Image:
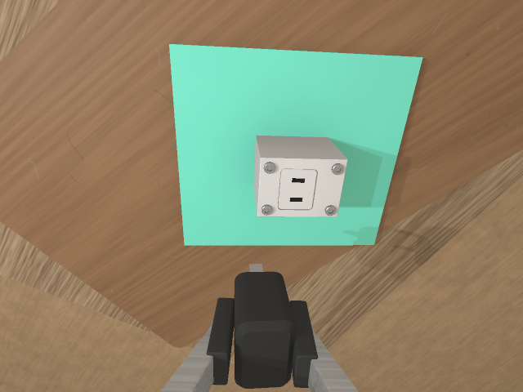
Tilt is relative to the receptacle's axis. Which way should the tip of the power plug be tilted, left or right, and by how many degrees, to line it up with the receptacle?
Right, 2 degrees
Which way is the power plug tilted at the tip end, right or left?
Left
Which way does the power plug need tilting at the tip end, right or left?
Right
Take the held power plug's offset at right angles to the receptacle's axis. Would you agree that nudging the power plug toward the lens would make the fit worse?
No
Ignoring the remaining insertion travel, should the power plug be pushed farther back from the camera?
No.
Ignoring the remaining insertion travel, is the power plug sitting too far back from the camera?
Yes.
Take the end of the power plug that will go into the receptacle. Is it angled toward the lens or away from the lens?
Away from the lens
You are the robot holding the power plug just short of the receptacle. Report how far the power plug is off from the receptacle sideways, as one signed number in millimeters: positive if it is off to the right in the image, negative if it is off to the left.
-32 mm
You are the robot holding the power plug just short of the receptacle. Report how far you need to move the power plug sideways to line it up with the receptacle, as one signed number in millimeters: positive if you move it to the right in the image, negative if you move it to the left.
+32 mm
